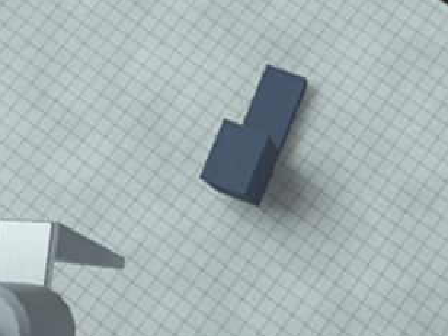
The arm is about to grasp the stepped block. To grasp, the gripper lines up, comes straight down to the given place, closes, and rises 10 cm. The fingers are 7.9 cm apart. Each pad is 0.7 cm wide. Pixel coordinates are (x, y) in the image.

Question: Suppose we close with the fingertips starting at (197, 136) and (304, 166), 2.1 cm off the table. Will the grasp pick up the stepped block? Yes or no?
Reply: Yes
